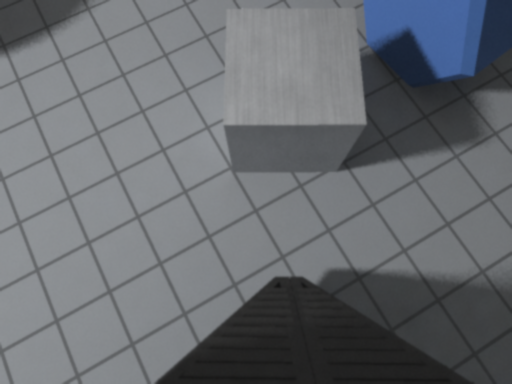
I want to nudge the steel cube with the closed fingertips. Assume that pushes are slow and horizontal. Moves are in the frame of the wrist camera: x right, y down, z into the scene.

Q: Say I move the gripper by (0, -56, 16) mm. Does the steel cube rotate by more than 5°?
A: No

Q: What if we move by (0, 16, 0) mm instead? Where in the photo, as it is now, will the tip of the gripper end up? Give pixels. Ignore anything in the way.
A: (288, 344)
